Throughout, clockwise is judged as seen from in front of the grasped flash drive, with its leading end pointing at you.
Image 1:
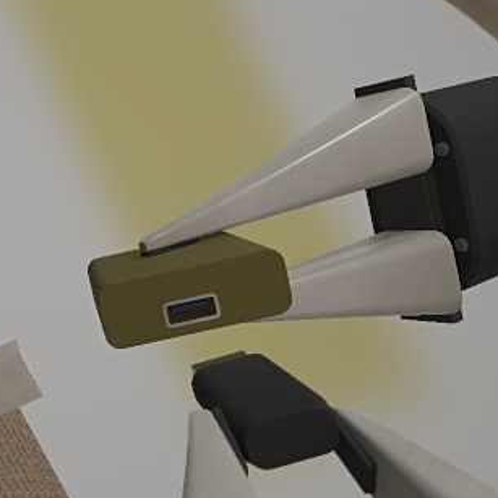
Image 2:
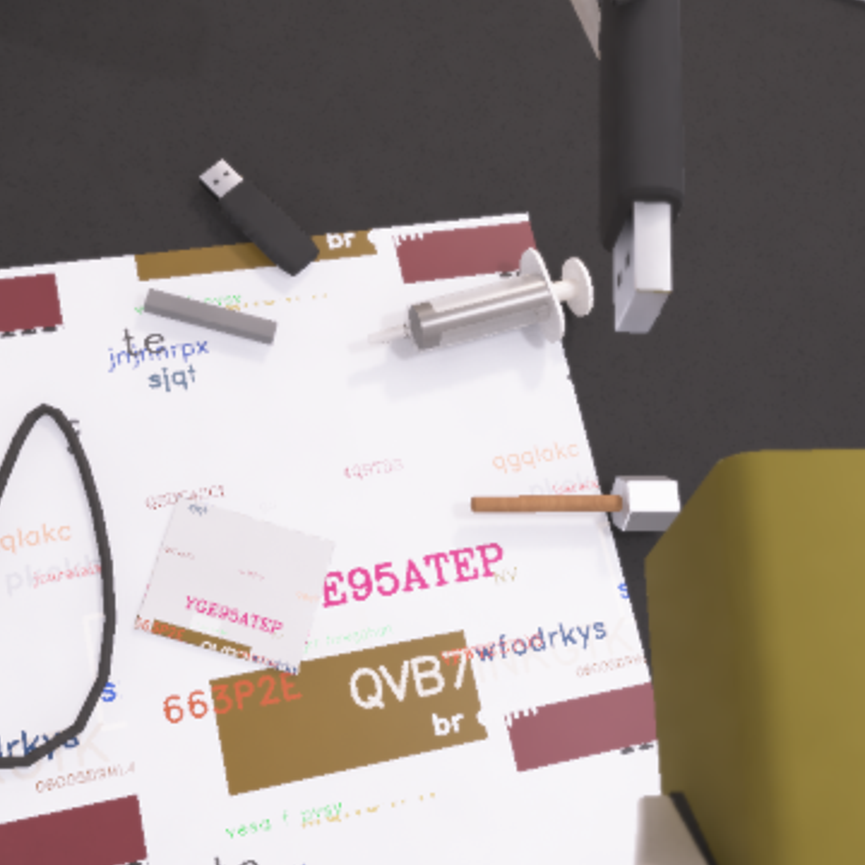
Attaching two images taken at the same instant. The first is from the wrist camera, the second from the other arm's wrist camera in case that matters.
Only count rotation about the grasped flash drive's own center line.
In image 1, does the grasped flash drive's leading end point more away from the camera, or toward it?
Away
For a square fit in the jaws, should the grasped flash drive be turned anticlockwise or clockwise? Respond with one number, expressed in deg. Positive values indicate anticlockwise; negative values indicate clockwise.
15
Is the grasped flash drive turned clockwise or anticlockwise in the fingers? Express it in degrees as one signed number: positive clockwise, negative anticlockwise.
15
